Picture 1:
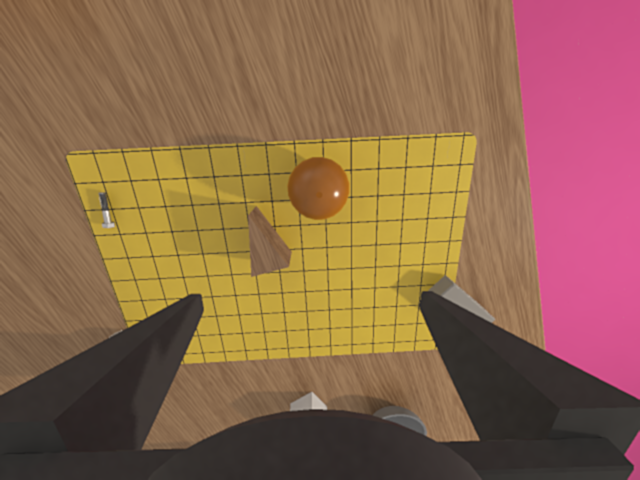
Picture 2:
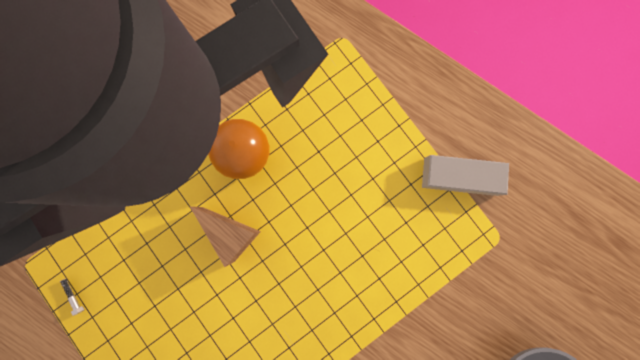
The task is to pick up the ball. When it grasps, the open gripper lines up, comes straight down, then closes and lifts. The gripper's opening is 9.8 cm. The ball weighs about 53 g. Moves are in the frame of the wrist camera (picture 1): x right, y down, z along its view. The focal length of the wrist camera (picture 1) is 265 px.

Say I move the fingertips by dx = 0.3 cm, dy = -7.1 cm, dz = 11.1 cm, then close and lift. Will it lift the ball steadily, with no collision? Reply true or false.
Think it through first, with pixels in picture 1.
Open fingertips: [263, 189] and [376, 189]
Their height above the table: 3.4 cm
Way in: clear.
The fingers overlap it by 2.1 cm from their tips.
Width at the pads: 5.2 cm
Once gripped, the pads press on it about 10° from head-on.
Weight: about 53 g
Center of mass: [318, 189], 0.1 cm horizontally from the middle of where it's gripped
The pads can hold that.
Answer: true

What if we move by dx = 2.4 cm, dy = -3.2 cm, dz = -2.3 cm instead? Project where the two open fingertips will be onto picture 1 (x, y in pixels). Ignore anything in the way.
[240, 226] and [508, 225]

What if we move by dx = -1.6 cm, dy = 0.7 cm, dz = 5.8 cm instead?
[217, 291] and [364, 290]

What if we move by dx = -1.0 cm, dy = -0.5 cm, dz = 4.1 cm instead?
[216, 277] and [378, 275]

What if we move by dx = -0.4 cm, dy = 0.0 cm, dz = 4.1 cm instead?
[225, 285] and [388, 284]

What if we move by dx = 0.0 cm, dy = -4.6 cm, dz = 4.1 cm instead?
[233, 209] and [394, 209]

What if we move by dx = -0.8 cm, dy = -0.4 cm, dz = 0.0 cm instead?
[184, 292] and [402, 289]

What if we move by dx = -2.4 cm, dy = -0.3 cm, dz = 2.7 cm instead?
[181, 285] and [359, 283]

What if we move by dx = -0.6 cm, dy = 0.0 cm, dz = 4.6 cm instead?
[226, 283] and [383, 282]
